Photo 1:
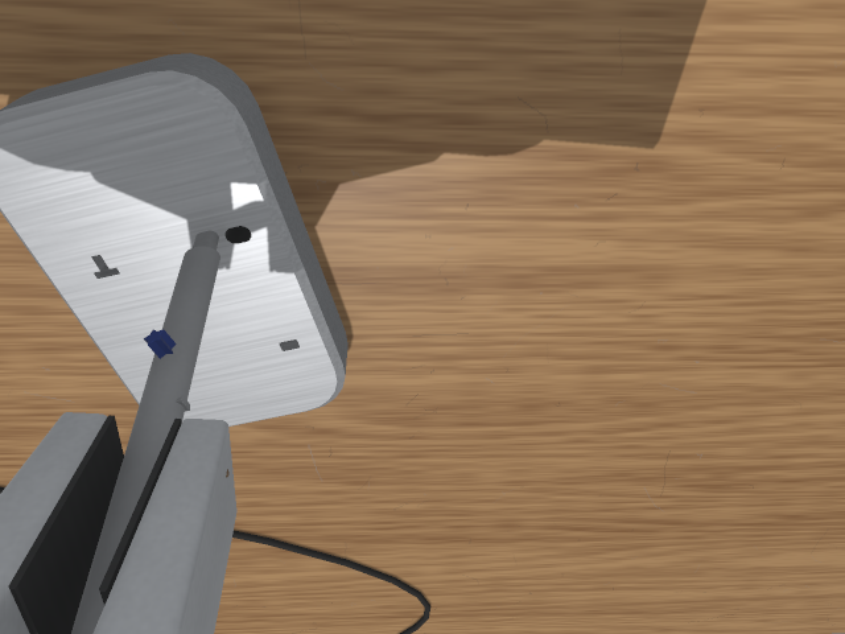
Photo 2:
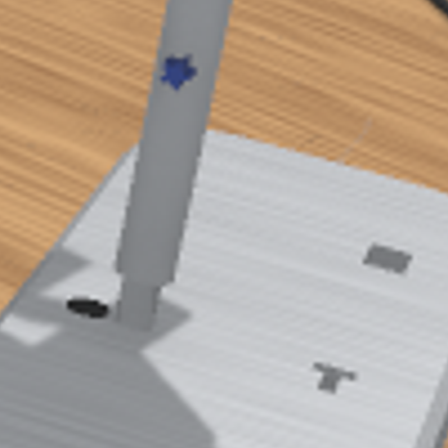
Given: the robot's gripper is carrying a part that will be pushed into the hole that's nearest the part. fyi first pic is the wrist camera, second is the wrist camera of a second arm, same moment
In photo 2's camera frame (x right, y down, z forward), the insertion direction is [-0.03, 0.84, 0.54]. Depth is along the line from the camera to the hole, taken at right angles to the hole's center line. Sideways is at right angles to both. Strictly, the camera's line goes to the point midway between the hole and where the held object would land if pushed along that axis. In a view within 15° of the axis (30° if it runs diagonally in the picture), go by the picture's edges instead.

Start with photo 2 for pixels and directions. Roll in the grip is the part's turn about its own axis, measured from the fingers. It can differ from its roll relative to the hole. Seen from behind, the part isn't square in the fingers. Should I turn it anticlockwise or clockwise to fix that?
clockwise
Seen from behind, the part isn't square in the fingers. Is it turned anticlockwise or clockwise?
anticlockwise
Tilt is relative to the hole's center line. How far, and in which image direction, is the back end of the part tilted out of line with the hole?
3° to the right
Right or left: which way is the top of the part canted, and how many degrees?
Right, 3 degrees
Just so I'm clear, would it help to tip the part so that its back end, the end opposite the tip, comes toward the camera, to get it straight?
Yes
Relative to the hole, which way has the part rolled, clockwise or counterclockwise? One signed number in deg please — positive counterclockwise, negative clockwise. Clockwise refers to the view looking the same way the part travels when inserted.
+2
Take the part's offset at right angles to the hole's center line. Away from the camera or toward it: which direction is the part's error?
Toward the camera.
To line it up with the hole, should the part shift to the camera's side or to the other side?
the other side
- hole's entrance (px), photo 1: x=238, y=235
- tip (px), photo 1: x=207, y=237
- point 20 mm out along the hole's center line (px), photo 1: x=211, y=300
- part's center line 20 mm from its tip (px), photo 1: x=185, y=321
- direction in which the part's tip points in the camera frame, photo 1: [-0.07, -0.73, 0.68]
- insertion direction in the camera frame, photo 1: [-0.05, -0.59, 0.80]
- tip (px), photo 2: x=133, y=323
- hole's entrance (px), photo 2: x=88, y=307
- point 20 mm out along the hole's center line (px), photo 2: x=111, y=134
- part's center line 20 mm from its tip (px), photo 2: x=172, y=136
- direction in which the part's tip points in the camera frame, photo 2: [-0.13, 0.91, 0.39]
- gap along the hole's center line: 0.4 mm
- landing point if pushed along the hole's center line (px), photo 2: x=132, y=327
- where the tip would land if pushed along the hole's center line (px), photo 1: x=208, y=236
